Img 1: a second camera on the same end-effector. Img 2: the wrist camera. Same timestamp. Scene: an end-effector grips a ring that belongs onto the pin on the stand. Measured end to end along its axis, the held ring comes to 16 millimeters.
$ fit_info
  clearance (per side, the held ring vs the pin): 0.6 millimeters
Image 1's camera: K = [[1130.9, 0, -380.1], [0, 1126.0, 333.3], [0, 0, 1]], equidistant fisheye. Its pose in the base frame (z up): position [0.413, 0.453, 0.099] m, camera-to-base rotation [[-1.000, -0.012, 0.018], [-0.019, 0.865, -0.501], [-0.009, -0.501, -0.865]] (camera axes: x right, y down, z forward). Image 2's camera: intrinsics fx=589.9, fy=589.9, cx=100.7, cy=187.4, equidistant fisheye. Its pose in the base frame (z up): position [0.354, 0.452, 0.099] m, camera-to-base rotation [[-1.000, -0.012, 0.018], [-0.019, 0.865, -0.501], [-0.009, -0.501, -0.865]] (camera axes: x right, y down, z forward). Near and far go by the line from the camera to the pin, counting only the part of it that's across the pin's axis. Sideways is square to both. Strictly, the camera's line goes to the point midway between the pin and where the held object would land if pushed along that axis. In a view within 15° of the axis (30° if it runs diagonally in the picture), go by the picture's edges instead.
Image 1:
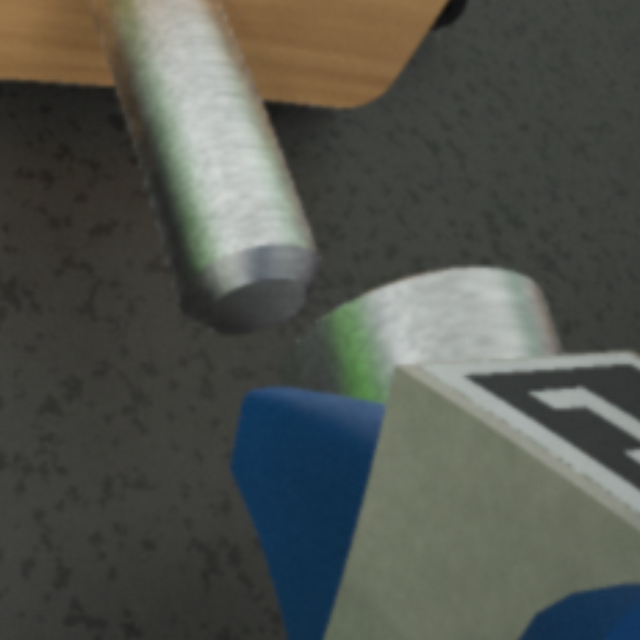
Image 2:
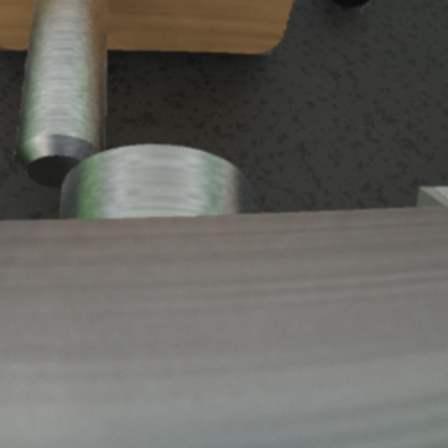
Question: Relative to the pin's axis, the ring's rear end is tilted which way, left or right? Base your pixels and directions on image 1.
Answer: left
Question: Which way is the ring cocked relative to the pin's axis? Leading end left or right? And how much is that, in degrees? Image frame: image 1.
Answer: right, 2.3 degrees
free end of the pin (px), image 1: (256, 307)
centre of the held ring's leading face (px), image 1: (412, 347)
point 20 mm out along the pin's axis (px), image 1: (312, 530)
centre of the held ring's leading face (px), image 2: (156, 196)
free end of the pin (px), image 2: (58, 172)
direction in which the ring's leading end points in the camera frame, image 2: [0.07, -0.86, 0.50]
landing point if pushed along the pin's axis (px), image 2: (155, 163)
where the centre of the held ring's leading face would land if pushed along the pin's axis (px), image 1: (395, 294)
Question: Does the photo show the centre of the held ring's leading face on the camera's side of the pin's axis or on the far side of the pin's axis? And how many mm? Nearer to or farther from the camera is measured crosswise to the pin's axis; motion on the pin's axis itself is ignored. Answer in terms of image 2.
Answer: camera's side, 2.8 mm
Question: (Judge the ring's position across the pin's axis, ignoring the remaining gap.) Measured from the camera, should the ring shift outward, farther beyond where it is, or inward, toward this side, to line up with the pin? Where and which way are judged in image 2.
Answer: Outward
